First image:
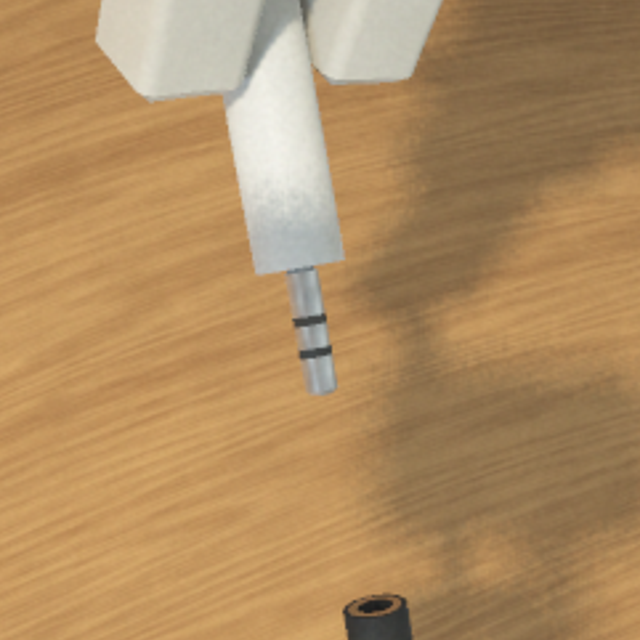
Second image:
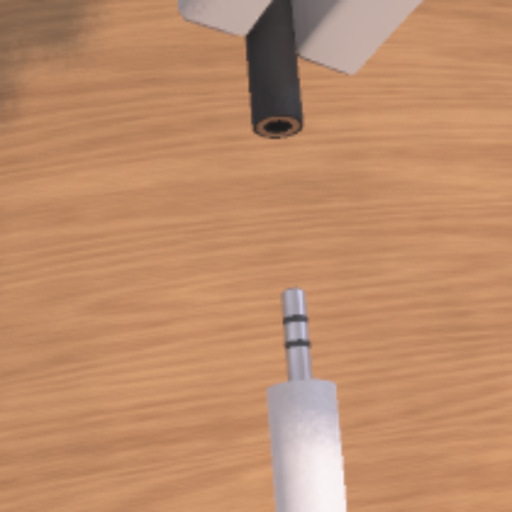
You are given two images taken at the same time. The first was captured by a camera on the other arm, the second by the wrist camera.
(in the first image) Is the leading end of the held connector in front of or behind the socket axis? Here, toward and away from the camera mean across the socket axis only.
behind
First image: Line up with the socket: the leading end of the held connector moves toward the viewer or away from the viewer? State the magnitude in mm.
toward, 2.5 mm
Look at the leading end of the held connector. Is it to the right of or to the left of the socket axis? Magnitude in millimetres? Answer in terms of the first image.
left, 1.7 mm
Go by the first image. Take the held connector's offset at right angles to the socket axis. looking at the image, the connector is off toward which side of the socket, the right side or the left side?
the left side
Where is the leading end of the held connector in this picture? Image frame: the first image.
[322, 393]
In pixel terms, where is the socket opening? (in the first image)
[374, 606]
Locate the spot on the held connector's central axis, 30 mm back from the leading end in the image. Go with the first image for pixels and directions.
[274, 122]
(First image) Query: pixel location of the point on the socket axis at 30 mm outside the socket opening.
[330, 342]
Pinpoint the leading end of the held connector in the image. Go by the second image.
[292, 289]
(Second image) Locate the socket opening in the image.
[278, 126]
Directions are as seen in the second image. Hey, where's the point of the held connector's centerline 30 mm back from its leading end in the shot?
[310, 505]
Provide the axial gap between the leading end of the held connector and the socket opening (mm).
24.4 mm
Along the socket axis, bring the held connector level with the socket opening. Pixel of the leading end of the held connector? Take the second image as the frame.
[279, 136]
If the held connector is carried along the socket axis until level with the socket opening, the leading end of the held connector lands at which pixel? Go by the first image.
[358, 601]
